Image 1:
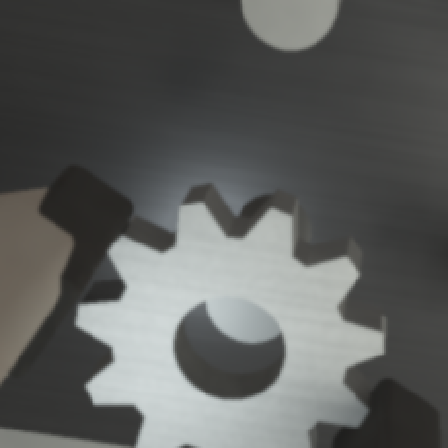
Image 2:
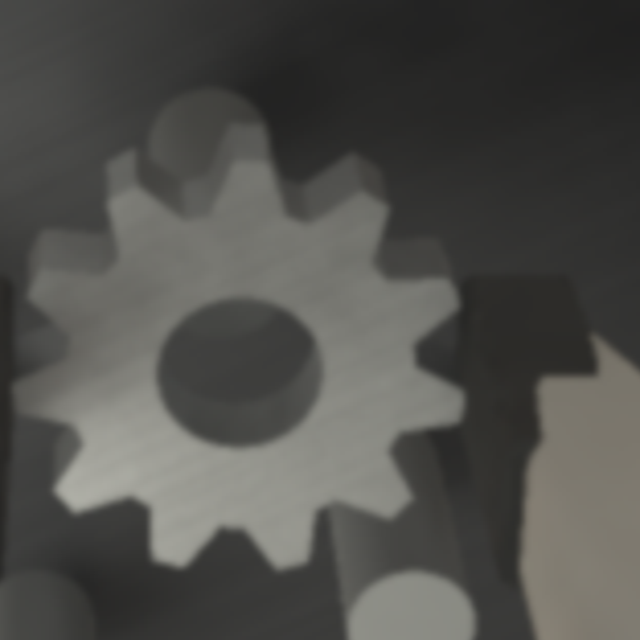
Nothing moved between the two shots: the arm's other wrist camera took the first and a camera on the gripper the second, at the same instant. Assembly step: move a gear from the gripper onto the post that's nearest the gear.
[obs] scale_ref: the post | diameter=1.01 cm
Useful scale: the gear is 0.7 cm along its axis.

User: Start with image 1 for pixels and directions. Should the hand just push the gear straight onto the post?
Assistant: Yes. It's lined up and straight, so slide it straight on.
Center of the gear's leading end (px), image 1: (238, 324)
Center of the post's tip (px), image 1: (250, 302)
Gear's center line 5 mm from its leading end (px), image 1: (232, 341)
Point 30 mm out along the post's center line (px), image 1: (215, 414)
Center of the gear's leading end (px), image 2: (235, 330)
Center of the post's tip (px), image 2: (221, 277)
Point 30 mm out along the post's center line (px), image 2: (238, 463)
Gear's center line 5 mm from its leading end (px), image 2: (238, 360)
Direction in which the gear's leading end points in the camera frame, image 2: [0.00, -0.42, 0.91]
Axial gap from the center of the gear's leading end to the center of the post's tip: 8.6 mm
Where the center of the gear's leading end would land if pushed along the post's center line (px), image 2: (230, 282)
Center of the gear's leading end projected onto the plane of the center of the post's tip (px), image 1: (247, 296)

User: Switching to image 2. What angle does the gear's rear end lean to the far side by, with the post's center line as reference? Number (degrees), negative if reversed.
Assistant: 0

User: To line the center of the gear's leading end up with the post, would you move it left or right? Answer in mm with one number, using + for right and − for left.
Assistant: -0.6

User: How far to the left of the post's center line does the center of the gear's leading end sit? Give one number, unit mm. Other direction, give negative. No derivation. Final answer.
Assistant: -0.6
